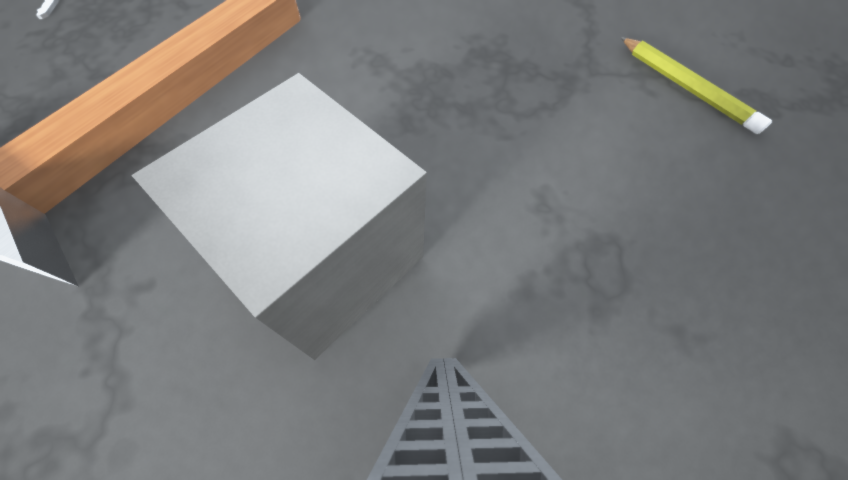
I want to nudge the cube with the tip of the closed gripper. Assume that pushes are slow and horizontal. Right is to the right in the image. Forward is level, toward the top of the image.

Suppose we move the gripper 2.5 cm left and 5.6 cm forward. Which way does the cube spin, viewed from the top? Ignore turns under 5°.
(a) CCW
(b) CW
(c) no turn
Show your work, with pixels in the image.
The push goes from (443, 370) to (382, 231).
In the image, it goes mostly up.
The center of mass is at (307, 224). Projected to the push's height, it's at (321, 251).
The push's line passes right of the center of mass.
Pushing up, right of the center of mass, turns it counterclockwise.
Answer: a
